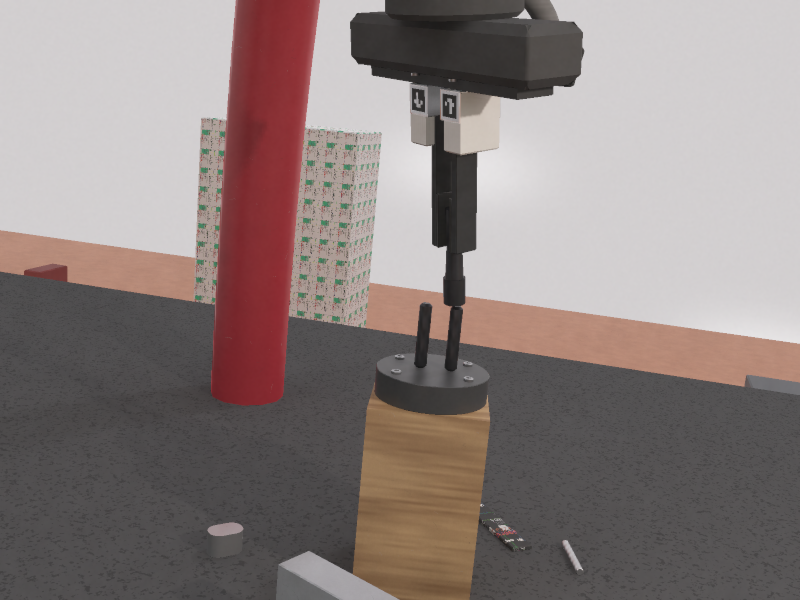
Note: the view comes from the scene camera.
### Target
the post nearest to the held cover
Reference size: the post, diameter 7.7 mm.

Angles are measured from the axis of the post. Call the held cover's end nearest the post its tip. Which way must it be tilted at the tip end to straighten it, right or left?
left
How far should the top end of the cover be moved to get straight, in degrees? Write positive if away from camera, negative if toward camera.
+9°
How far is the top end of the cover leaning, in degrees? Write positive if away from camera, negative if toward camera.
-9°
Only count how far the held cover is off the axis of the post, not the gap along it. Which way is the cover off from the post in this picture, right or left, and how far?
Left, 1.9 mm
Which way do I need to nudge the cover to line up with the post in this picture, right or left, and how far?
Right, 1.9 mm
